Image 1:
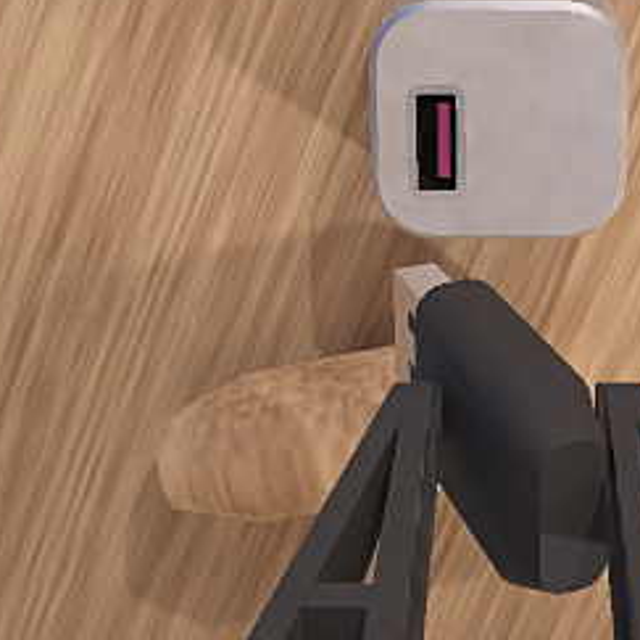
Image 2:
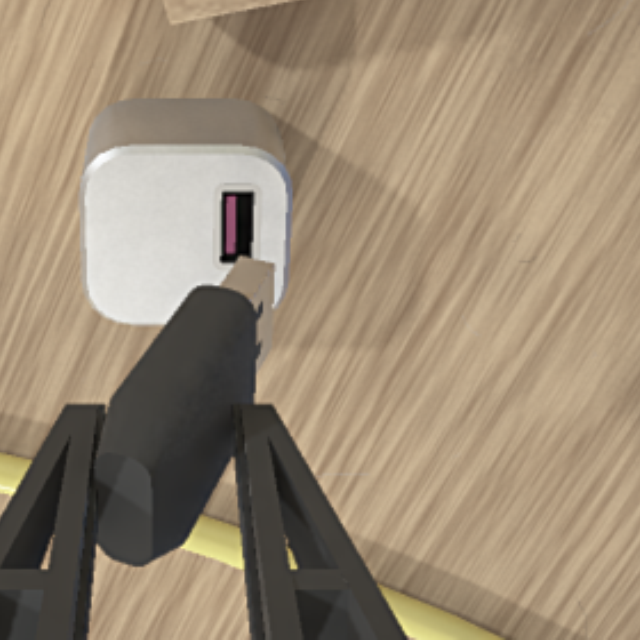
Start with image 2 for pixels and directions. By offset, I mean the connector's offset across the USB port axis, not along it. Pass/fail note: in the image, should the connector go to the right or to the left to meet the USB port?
To the left

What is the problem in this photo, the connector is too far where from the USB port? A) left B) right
B

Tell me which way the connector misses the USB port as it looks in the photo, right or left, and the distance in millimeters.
Right, 1.3 millimeters

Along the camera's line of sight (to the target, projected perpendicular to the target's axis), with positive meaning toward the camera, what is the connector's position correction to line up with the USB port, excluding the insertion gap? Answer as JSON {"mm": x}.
{"mm": -7.9}

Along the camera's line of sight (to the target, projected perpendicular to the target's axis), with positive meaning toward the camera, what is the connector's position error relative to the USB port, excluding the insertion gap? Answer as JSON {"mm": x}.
{"mm": 7.9}

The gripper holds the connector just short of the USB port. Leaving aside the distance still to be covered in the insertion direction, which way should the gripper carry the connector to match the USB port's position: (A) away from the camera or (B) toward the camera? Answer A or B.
A

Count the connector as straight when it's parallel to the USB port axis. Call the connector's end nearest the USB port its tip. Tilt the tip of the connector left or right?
Left

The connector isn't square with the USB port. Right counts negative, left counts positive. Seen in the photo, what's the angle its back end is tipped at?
22°

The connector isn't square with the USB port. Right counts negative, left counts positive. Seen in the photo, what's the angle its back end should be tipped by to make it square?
-22°
